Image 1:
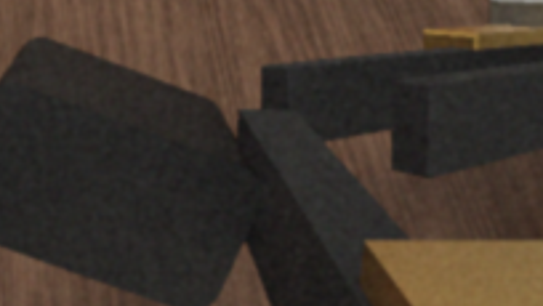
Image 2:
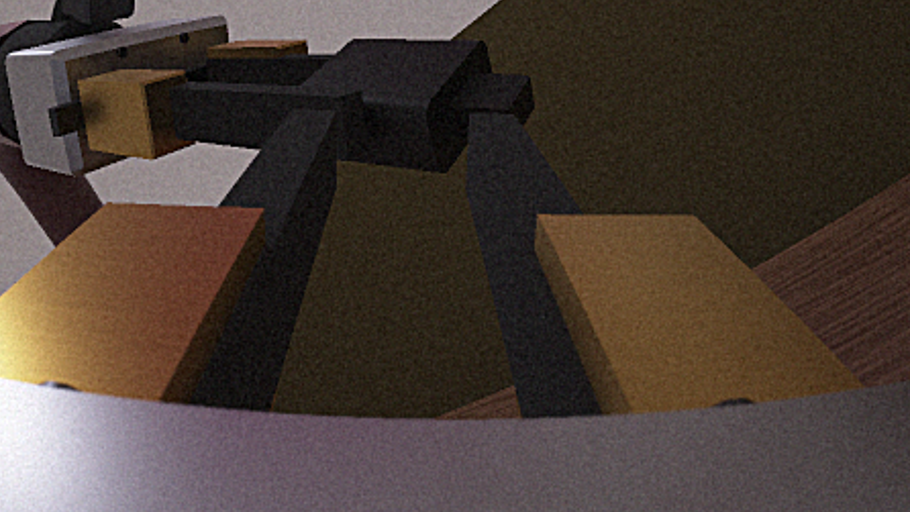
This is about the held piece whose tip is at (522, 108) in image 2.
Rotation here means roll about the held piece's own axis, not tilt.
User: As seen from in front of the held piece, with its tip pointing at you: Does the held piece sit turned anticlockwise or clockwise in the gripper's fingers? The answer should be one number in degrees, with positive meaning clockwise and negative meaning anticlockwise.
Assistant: -20

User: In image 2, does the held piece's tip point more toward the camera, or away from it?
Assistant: Toward
